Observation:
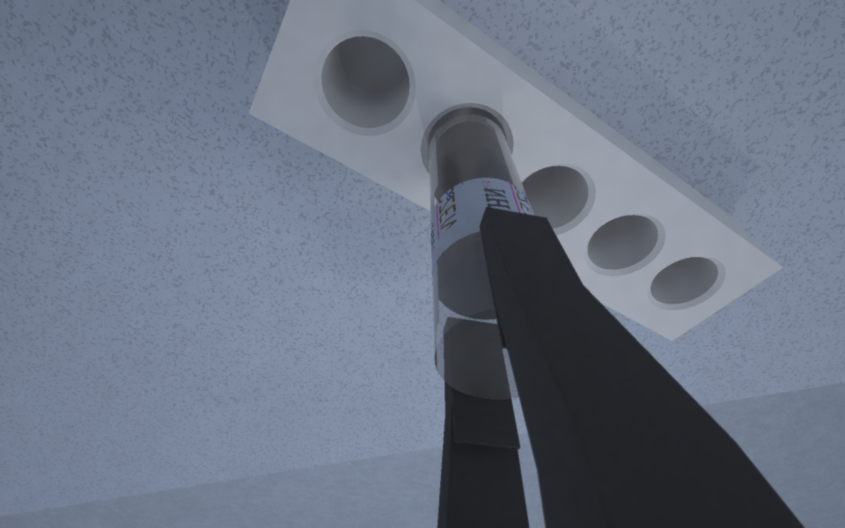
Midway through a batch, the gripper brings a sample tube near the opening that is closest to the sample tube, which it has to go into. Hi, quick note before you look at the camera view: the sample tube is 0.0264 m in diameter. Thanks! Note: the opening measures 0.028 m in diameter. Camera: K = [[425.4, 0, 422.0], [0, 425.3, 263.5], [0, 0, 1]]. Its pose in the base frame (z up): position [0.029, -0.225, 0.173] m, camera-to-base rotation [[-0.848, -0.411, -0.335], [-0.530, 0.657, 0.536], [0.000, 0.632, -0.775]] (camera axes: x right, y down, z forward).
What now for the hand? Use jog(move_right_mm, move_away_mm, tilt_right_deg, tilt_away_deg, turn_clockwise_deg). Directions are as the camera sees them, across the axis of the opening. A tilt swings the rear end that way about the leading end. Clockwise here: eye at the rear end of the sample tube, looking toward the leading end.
jog(0.0, 0.4, 0, 0, 0)
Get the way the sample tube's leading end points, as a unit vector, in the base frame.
[0.00, 0.00, -1.00]
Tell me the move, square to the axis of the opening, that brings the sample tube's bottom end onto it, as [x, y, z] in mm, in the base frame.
[-0.3, 0.3, 0.0]
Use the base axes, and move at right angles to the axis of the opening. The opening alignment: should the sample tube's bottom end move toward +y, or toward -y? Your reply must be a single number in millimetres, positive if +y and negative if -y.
+0.3
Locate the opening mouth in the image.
(466, 149)
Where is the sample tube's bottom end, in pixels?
(467, 151)
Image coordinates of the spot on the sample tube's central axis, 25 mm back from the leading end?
(474, 188)
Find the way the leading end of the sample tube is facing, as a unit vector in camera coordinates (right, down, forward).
[0.00, -0.63, 0.77]
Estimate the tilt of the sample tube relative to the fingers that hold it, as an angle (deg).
0
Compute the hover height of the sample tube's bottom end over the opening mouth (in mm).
2.5
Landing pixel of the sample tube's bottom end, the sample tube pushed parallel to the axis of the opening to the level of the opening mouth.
(466, 148)
